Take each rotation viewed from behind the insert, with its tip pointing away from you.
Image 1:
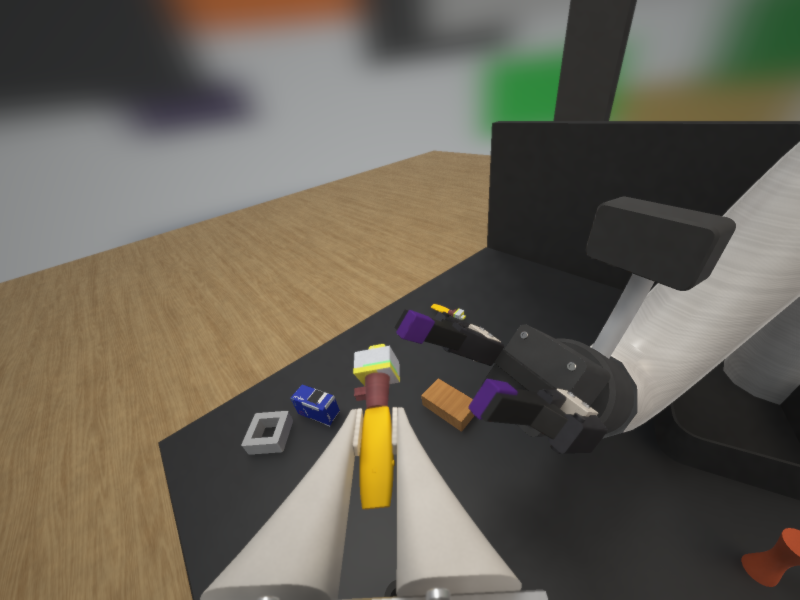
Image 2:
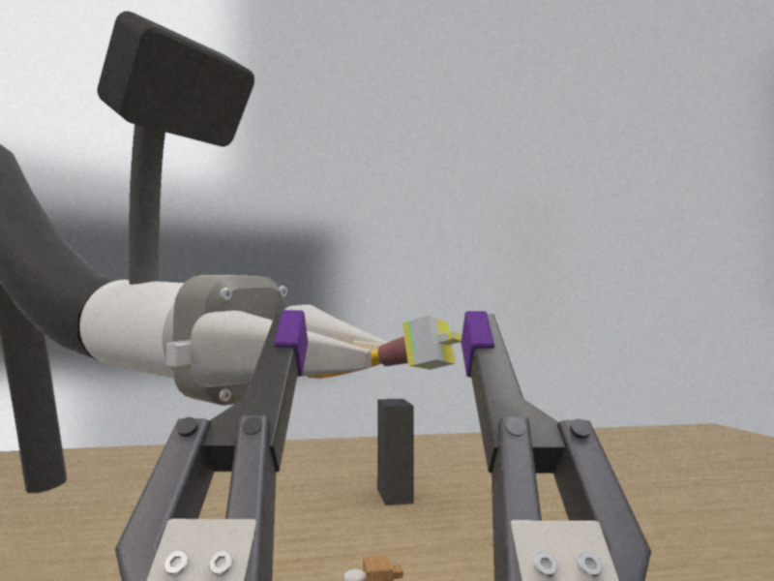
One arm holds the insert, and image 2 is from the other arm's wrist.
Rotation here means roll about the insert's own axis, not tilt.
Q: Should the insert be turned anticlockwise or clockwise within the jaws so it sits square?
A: clockwise
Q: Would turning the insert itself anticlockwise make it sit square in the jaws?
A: no
